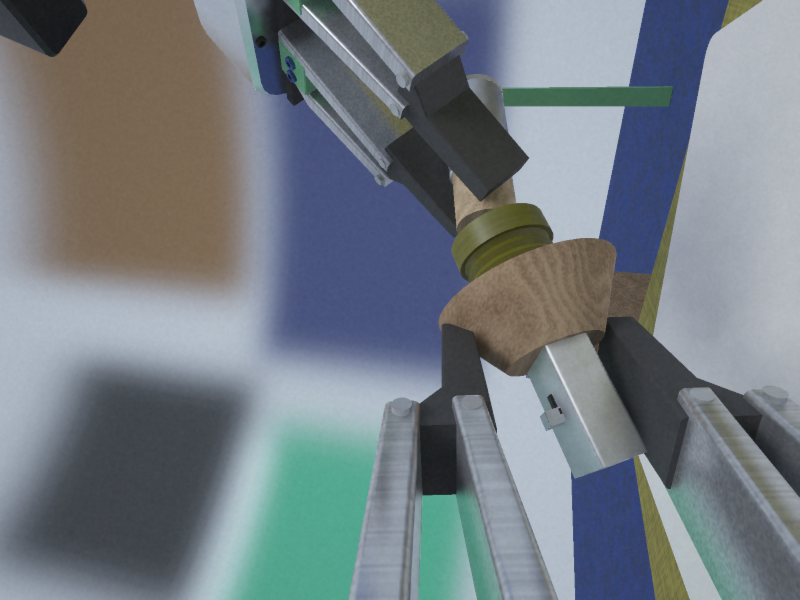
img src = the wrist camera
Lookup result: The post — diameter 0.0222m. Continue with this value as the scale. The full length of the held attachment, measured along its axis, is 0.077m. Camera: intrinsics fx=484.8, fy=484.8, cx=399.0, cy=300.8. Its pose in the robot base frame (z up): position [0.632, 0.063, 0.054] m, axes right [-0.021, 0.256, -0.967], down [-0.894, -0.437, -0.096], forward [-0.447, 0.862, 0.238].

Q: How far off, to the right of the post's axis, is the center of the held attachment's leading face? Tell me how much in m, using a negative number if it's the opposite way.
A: 0.0026

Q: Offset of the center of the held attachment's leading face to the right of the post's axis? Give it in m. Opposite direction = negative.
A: 0.0026

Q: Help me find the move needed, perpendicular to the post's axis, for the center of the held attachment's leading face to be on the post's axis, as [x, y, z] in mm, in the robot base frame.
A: [-8.0, 5.9, 2.0]

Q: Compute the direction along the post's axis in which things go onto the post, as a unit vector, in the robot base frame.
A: [0.61, 0.76, 0.21]

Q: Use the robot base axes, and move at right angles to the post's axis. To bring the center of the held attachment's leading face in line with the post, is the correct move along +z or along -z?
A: +z

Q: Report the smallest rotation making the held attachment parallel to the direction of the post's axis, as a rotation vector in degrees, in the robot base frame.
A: [-13, 10, 2]

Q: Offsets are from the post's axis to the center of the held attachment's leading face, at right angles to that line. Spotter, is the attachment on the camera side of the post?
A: Yes

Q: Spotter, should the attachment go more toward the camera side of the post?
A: No

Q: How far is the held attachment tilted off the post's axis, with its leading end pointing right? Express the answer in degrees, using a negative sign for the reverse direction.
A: -16

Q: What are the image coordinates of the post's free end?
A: [487, 227]

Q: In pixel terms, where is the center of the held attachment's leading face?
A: [496, 234]

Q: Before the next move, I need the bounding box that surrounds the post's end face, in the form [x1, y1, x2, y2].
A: [456, 208, 519, 243]

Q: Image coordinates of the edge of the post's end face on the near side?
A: [485, 209]

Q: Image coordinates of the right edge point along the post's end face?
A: [519, 222]

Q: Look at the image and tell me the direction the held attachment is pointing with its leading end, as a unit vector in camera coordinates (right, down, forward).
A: [-0.30, -0.85, 0.43]

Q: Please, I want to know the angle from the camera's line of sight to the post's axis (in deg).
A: 56°

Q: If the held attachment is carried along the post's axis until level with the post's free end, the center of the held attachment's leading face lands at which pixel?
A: [493, 210]
